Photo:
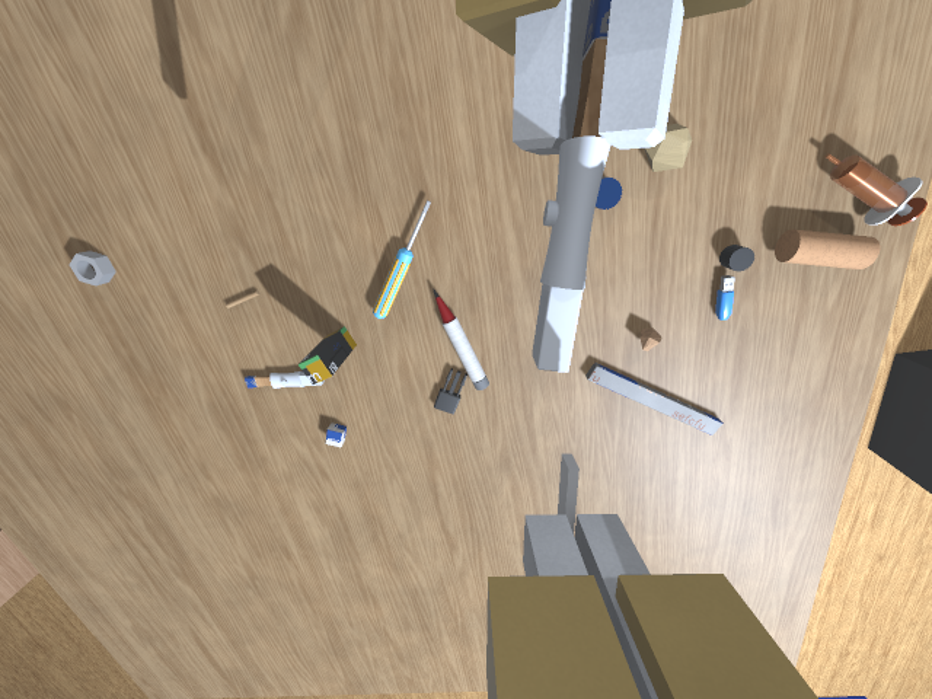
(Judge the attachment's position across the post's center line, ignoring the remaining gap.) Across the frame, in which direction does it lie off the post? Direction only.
left
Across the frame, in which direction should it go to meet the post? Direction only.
right
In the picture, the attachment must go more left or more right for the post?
More right
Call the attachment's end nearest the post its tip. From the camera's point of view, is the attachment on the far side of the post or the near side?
The far side
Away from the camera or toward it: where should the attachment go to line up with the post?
Toward it
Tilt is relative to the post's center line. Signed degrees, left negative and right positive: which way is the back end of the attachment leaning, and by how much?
+6°
